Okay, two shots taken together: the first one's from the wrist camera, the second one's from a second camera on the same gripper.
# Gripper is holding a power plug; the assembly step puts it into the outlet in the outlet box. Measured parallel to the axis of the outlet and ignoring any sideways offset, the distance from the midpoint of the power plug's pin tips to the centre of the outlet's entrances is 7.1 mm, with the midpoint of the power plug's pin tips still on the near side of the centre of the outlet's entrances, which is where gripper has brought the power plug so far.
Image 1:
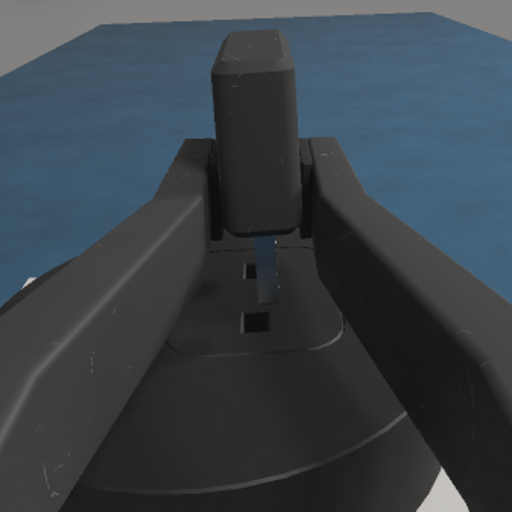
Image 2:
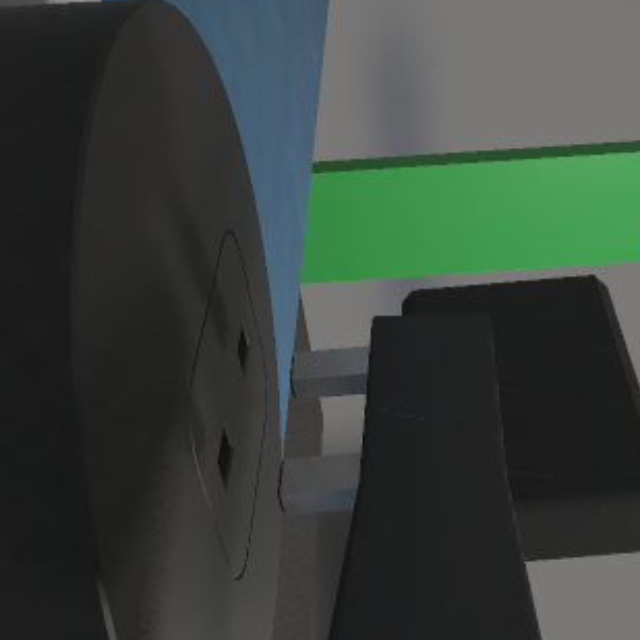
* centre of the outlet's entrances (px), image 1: (255, 293)
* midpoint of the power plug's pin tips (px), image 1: (268, 270)
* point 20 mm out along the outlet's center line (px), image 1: (251, 207)
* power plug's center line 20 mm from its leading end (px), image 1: (262, 181)
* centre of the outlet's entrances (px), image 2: (235, 398)
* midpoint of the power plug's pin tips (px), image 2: (286, 428)
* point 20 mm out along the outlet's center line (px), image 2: (376, 388)
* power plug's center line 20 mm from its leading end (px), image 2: (428, 415)
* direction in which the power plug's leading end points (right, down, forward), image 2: [-1.00, 0.09, 0.00]
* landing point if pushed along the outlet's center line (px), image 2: (236, 431)
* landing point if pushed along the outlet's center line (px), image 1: (269, 301)

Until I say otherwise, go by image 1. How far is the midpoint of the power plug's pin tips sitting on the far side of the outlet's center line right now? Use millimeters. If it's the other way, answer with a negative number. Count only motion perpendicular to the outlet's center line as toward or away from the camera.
-3.8

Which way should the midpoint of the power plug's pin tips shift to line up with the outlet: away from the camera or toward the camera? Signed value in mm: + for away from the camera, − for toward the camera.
3.8
